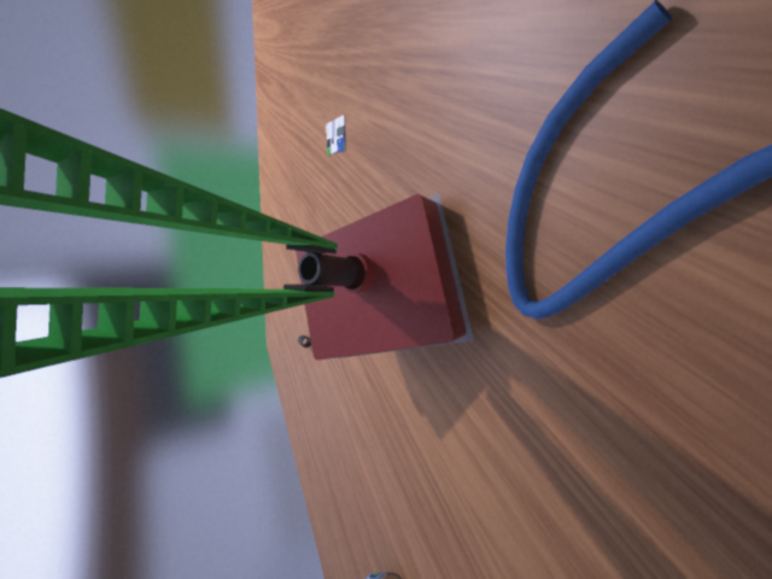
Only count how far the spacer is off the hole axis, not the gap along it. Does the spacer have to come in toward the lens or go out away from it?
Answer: in
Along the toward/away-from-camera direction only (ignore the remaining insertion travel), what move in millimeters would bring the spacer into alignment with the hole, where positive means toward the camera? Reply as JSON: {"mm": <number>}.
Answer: {"mm": 3.7}
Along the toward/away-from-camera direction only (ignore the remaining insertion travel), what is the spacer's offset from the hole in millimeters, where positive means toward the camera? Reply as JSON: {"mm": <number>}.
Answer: {"mm": -3.7}
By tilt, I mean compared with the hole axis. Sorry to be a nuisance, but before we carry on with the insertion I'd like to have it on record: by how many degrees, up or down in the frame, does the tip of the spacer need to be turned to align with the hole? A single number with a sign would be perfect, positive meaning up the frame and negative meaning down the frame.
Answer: +4°
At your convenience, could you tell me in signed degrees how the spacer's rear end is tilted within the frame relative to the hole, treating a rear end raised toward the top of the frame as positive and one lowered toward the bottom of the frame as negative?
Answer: +4°
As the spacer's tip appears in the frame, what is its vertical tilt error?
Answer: Tip tilted down
